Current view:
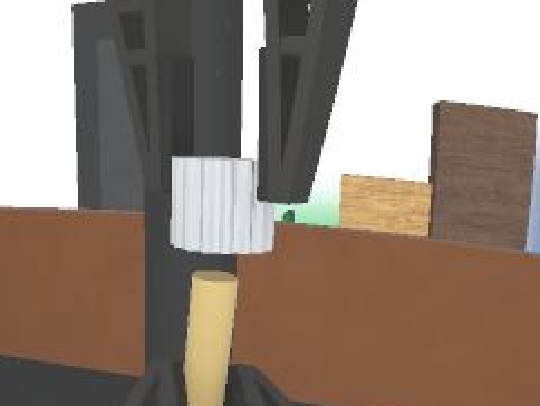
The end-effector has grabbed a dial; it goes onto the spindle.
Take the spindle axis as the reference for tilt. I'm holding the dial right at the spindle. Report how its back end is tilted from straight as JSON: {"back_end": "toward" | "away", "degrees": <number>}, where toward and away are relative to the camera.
{"back_end": "away", "degrees": 2.2}

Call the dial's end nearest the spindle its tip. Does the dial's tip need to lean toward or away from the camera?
It needs to lean away from the camera.

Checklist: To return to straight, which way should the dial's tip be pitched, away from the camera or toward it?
The tip should be pitched 2.2° away from the camera.

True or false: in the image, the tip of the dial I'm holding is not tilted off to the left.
True

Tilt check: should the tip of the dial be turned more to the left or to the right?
left

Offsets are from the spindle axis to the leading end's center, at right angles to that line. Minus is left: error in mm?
1 mm

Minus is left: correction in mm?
-1 mm
